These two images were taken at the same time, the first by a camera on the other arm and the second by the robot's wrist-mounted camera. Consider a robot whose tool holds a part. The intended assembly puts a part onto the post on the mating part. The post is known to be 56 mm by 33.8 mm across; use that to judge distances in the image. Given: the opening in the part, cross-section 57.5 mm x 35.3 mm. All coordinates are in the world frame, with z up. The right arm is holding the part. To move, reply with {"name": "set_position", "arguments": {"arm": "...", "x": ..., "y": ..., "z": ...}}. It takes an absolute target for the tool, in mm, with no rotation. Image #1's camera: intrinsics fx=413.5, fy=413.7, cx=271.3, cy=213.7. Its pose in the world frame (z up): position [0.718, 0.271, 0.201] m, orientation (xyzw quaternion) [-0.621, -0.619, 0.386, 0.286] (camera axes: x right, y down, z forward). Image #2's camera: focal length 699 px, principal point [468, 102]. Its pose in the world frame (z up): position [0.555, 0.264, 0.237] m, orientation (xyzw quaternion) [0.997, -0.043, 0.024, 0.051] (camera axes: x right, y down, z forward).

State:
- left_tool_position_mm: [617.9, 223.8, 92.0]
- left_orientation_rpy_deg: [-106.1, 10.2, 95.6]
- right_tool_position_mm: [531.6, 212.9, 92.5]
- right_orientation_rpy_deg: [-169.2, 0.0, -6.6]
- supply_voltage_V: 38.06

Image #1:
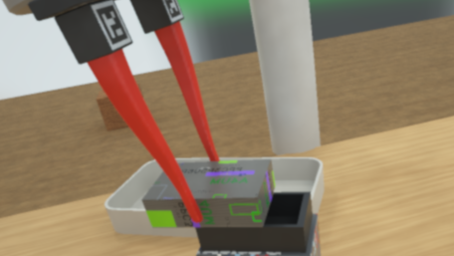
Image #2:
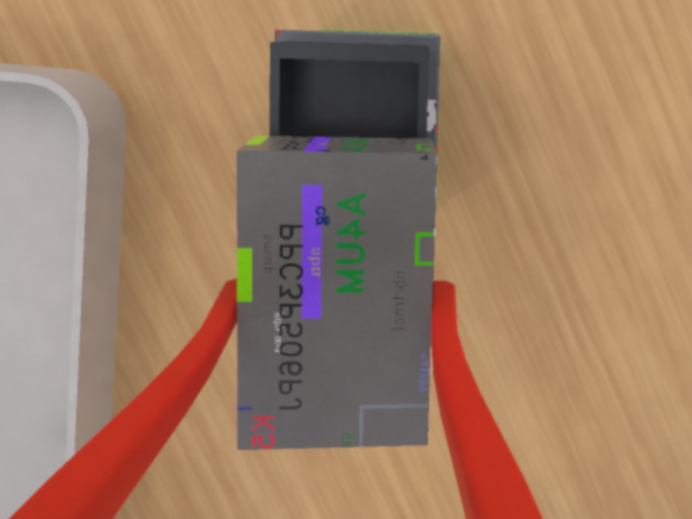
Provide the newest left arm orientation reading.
[-106.1, 10.2, 95.6]
